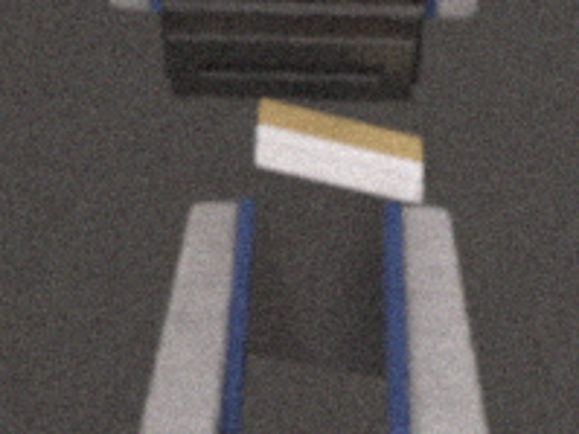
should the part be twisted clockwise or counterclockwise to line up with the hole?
counterclockwise

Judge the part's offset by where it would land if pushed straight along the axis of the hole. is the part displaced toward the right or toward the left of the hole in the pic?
toward the right

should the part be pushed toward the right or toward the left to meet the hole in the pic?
toward the left

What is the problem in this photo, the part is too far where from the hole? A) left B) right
B

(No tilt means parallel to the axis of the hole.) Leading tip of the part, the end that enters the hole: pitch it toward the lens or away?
Away

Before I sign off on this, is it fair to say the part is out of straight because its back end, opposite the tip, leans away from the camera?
Yes

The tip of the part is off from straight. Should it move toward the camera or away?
away

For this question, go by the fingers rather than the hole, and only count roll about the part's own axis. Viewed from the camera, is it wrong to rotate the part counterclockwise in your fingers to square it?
No

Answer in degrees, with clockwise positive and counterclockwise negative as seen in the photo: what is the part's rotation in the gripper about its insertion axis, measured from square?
+22°

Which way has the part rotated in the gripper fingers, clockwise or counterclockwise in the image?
Clockwise

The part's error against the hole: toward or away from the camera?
Away

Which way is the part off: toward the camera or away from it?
Away from the camera, 1.7 mm.

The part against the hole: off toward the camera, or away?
away
